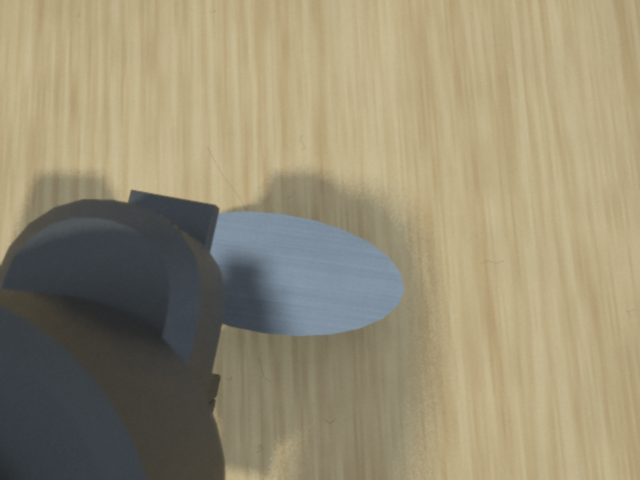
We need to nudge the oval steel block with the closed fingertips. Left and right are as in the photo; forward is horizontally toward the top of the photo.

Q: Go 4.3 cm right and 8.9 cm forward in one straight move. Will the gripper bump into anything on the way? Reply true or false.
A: true
